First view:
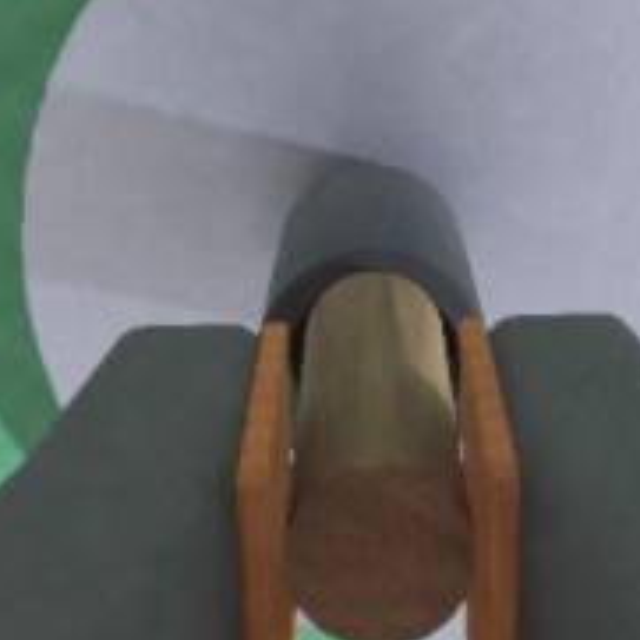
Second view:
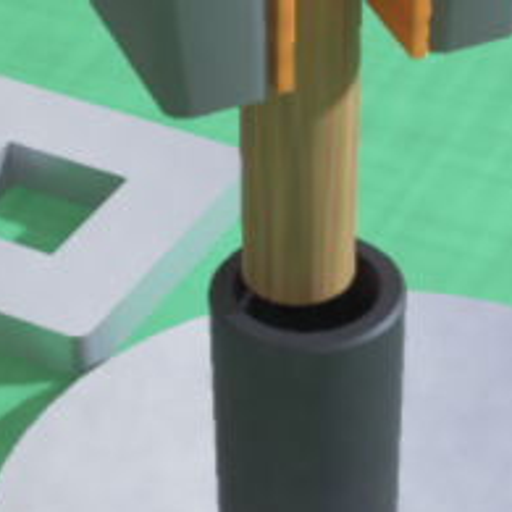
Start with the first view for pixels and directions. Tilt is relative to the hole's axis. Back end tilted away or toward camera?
away
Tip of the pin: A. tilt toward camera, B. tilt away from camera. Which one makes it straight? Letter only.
B
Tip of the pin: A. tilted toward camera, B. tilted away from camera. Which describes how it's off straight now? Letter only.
A
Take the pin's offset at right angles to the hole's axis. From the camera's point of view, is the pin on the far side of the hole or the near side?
The near side
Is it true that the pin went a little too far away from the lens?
No
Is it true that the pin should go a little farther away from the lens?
Yes
